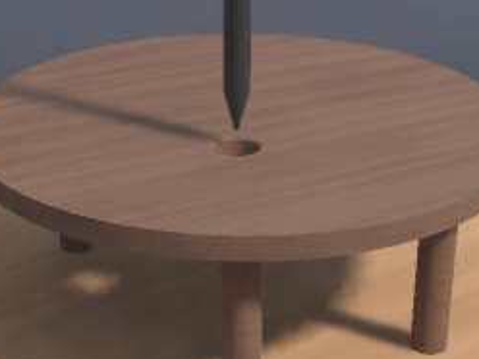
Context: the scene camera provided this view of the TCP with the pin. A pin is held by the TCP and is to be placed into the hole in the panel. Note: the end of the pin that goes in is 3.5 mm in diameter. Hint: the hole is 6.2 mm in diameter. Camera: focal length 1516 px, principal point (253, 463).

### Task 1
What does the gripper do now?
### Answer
It's lined up and straight, so slide it straight in.

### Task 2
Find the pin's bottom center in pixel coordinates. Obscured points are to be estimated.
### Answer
(236, 129)

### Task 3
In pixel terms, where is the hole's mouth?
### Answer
(236, 146)

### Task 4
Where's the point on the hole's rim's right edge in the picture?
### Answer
(260, 146)

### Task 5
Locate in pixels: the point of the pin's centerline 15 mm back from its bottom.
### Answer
(236, 14)

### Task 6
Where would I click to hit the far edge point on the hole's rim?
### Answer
(236, 137)

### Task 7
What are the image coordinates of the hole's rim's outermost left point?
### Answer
(212, 146)

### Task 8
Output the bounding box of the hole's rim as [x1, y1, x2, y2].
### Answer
[212, 137, 259, 155]

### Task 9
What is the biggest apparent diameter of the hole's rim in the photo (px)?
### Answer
47 px

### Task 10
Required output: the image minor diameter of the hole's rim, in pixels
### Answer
18 px

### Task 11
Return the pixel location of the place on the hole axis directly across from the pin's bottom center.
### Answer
(236, 131)

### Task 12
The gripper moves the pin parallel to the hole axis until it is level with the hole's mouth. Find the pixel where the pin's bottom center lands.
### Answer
(236, 143)
